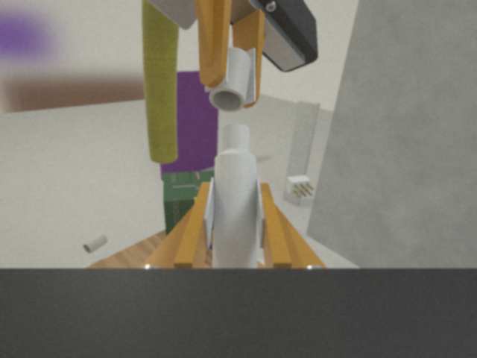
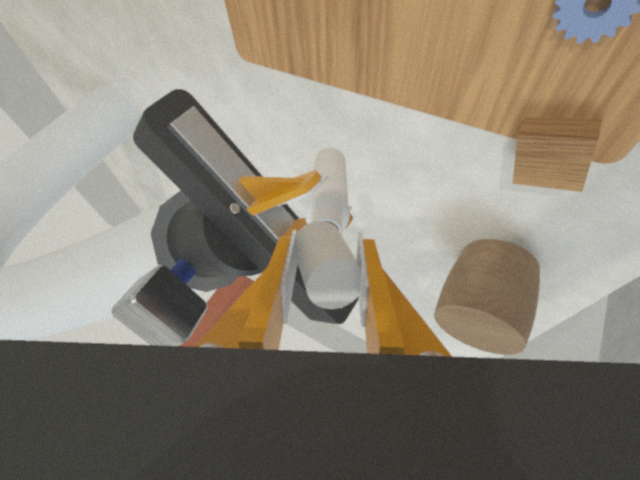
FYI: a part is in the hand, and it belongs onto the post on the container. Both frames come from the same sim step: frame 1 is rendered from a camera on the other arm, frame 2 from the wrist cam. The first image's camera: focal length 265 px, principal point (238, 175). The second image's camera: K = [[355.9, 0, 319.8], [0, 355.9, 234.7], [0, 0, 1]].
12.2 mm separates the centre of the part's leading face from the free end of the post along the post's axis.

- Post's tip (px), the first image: (235, 128)
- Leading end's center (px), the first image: (227, 101)
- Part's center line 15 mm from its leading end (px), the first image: (232, 74)
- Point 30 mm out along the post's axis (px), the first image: (236, 63)
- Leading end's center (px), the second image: (317, 243)
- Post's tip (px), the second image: (326, 232)
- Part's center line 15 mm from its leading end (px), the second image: (328, 268)
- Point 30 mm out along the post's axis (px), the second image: (323, 285)
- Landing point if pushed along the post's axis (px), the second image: (319, 225)
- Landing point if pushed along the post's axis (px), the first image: (226, 128)
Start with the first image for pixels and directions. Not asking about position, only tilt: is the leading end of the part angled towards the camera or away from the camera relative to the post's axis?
Towards
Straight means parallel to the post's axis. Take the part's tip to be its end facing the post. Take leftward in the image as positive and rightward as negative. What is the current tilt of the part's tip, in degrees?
7.6°
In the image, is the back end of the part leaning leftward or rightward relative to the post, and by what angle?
Rightward, 7.6°
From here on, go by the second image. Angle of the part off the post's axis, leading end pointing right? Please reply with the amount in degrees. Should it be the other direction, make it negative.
-14.3
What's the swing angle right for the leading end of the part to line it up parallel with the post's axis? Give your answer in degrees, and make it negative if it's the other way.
14.3
